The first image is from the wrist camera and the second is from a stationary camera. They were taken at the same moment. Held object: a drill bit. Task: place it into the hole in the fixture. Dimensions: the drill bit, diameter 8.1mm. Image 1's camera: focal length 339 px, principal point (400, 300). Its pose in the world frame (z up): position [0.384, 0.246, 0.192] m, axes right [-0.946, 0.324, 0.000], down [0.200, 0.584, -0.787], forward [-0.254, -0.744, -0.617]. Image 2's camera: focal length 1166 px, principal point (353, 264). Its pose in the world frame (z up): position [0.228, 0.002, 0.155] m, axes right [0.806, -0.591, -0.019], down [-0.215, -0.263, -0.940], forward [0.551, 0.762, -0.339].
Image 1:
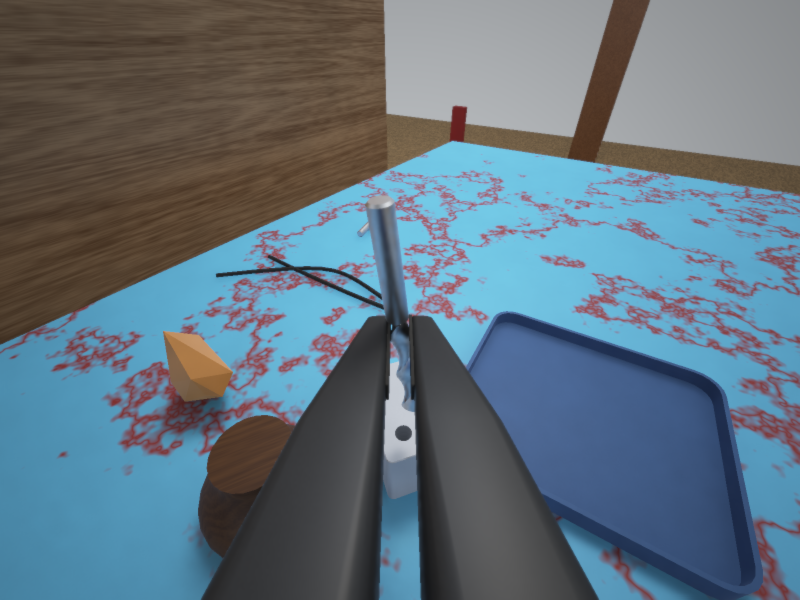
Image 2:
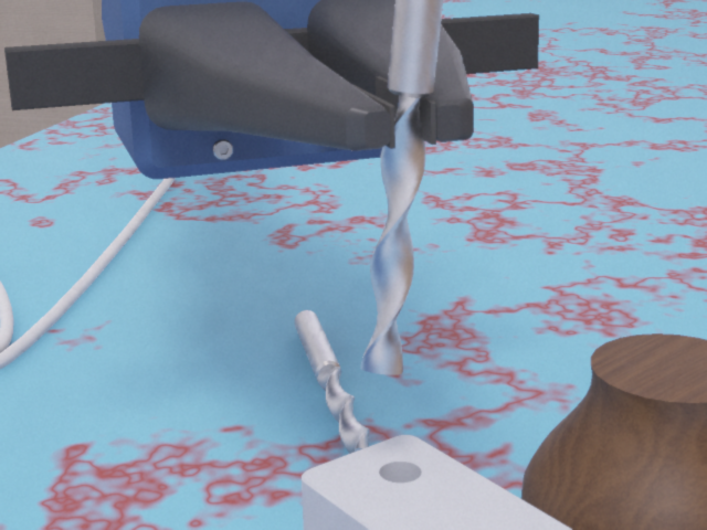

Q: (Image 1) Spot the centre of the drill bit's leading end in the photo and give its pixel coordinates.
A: (411, 408)

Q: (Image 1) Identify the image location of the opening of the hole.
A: (403, 433)

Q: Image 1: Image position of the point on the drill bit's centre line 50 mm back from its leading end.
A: (398, 325)

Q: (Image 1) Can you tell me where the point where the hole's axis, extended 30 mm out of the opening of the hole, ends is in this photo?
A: (403, 395)

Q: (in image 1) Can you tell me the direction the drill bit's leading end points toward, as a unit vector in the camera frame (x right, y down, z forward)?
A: [0.11, 0.78, 0.61]

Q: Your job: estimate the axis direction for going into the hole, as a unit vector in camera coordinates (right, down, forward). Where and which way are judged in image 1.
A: [0.00, 0.79, 0.62]

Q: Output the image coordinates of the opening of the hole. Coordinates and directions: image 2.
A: (400, 471)

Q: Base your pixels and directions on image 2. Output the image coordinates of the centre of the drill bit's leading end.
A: (381, 370)

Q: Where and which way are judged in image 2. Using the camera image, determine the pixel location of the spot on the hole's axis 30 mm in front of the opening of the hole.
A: (399, 331)

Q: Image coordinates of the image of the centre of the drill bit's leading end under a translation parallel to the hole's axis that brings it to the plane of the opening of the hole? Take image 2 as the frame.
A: (382, 472)

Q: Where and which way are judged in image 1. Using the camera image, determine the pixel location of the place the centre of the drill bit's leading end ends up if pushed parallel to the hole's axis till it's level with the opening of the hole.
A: (410, 434)

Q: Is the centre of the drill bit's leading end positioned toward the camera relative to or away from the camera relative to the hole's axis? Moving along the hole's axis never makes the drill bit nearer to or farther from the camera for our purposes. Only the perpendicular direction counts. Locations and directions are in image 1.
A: toward

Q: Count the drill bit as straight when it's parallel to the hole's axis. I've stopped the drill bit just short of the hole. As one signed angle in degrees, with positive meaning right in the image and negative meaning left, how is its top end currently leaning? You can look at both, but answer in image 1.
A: -6°

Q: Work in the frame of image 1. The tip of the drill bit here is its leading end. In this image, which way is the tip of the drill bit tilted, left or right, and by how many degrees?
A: Right, 6 degrees

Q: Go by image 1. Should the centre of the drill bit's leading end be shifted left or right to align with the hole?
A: left

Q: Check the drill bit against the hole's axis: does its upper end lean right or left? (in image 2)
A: right

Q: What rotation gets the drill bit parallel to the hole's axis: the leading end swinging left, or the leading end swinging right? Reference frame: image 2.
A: right
